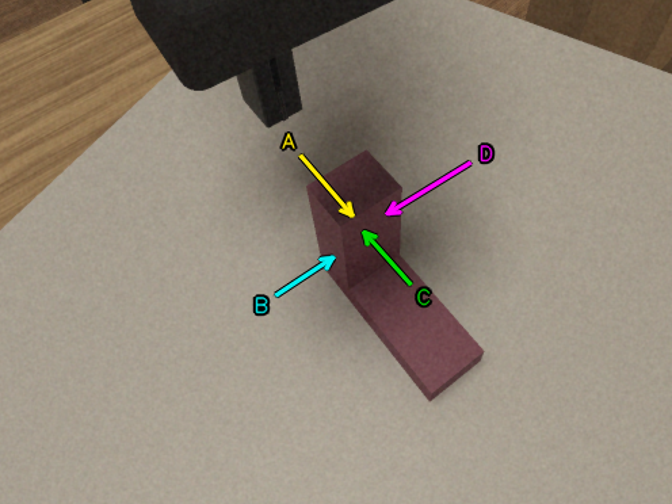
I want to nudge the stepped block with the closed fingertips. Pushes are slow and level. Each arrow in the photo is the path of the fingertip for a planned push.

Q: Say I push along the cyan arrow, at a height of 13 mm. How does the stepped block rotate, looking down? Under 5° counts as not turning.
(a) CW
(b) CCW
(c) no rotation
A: a
